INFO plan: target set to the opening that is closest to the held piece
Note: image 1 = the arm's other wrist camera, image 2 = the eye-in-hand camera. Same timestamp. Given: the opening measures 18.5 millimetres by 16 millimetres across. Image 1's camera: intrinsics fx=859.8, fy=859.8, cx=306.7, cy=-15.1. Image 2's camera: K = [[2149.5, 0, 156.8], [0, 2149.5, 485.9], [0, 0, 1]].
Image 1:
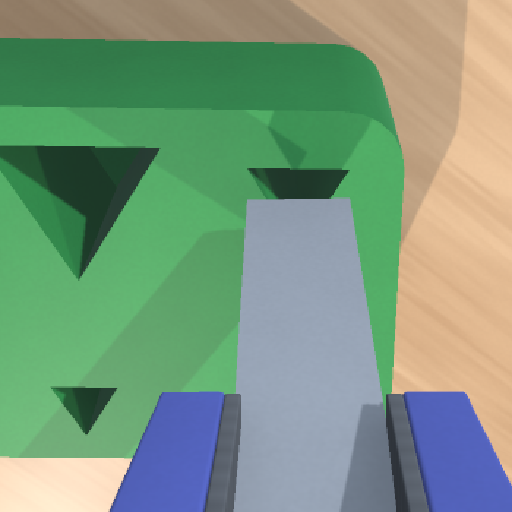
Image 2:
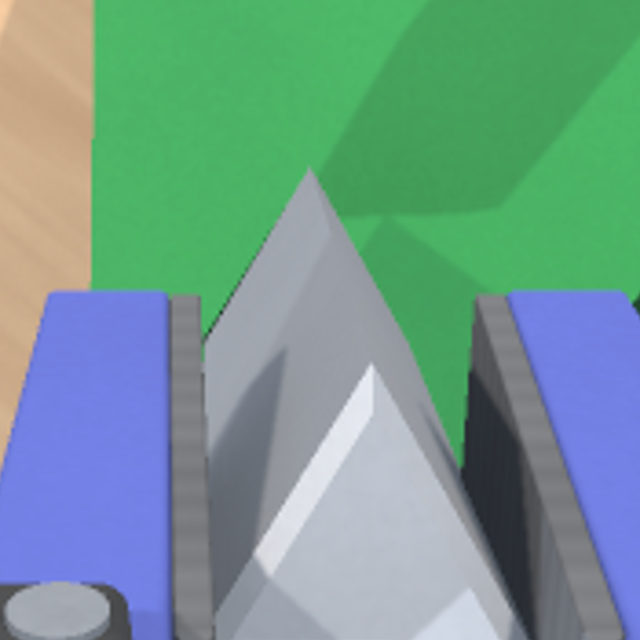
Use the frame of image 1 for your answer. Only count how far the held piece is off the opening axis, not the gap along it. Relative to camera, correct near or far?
Near
